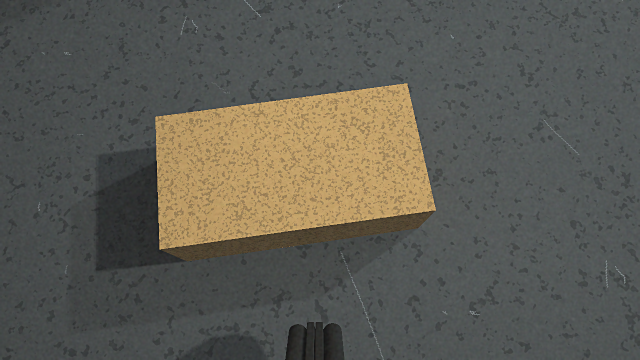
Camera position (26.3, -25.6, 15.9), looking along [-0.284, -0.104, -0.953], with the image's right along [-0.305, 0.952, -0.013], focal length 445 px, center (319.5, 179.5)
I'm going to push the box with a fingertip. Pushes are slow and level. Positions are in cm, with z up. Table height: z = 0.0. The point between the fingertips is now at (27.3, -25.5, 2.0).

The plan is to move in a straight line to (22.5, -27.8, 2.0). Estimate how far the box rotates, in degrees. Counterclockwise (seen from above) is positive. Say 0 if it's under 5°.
0

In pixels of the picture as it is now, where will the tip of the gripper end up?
(294, 183)

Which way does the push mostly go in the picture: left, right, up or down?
up

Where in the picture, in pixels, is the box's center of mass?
(293, 175)
